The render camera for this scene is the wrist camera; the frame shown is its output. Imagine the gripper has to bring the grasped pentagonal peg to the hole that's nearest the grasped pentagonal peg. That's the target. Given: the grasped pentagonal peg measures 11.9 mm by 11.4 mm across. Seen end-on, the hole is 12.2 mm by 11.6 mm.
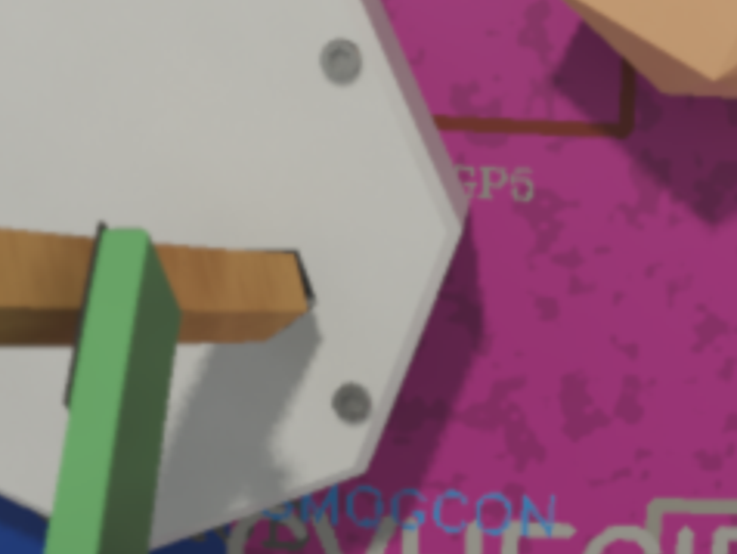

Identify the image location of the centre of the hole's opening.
(271, 288)
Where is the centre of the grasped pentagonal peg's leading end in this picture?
(266, 292)
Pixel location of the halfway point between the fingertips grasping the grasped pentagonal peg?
(45, 259)
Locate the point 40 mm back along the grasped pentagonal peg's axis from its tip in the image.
(74, 285)
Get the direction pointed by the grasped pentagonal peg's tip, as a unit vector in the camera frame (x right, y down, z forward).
[0.35, 0.23, 0.91]
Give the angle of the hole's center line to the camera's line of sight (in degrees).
16 degrees
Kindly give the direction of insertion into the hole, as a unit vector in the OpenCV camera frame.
[0.02, 0.04, 1.00]
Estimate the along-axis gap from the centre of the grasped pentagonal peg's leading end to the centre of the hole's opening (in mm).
5.3 mm
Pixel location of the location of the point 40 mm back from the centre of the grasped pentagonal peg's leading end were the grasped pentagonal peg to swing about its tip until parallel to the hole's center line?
(192, 374)
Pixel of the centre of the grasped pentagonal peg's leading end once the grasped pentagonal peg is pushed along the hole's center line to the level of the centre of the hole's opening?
(274, 284)
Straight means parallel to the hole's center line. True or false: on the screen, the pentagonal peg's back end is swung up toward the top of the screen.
True
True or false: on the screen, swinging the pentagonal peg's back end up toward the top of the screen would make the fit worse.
True
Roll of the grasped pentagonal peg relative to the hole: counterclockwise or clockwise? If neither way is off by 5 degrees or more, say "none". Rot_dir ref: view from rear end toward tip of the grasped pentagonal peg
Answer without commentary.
none
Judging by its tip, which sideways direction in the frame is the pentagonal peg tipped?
Right
